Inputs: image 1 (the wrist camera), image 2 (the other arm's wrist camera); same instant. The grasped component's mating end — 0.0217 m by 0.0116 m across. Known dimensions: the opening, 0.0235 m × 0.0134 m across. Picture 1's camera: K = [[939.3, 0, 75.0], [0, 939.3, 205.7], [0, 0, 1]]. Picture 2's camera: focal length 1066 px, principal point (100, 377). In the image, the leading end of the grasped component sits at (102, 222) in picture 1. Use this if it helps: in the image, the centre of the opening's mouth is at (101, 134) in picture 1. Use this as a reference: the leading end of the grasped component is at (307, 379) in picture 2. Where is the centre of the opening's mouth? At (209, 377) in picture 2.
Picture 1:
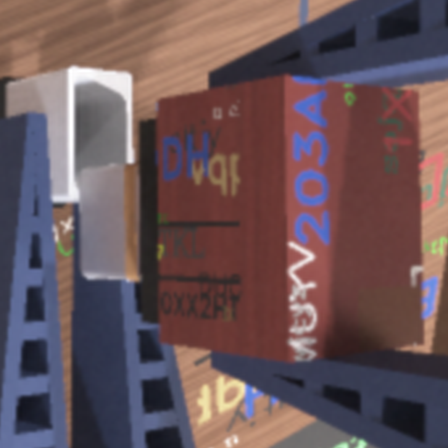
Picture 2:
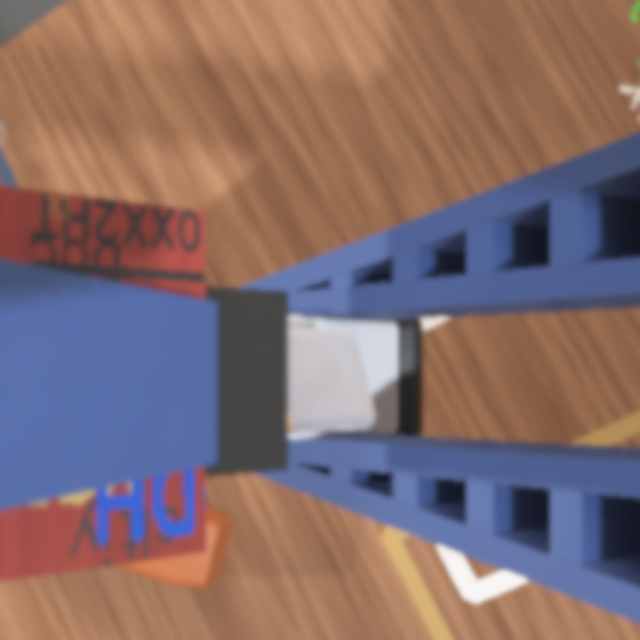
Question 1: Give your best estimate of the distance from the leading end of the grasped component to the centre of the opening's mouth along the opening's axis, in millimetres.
0.4 mm
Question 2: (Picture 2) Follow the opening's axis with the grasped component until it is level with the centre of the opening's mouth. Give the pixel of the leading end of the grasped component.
(309, 379)
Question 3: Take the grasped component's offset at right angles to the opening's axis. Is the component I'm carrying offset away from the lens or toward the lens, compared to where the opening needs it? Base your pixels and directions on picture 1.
It's offset toward the lens.
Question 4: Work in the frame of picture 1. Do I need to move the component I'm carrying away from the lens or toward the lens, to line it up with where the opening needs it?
I need to move it away from the lens.
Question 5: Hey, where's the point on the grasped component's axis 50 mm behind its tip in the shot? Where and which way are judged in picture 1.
(289, 219)
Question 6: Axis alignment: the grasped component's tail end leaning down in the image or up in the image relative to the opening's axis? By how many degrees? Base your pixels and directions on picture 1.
0°
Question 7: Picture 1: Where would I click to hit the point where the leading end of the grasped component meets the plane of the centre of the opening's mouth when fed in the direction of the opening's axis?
(101, 222)
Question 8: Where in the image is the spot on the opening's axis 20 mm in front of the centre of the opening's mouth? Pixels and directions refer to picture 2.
(93, 377)
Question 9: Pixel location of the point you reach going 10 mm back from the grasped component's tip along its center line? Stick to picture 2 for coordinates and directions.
(250, 379)
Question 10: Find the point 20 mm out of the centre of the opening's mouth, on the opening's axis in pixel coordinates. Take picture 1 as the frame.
(165, 126)
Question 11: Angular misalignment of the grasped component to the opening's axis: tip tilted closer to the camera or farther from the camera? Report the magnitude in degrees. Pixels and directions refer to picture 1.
0°
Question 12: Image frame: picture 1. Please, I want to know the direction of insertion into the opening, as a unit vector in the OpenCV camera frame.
[-0.57, 0.02, 0.82]
